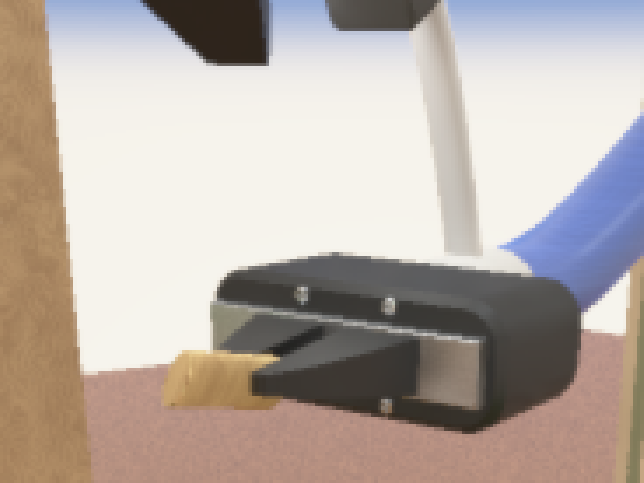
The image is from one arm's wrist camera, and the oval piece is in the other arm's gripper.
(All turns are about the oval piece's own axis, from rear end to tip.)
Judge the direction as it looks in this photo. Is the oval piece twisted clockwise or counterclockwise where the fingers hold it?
Clockwise
